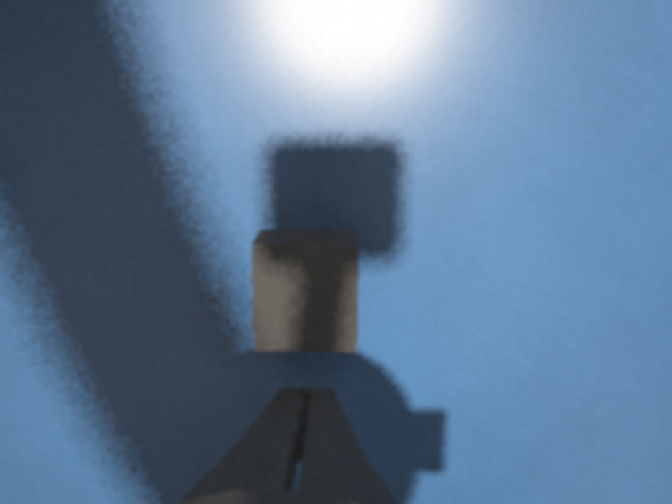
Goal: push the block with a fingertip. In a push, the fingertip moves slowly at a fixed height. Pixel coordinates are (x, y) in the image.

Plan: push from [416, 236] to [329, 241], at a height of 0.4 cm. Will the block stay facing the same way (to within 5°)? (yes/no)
no
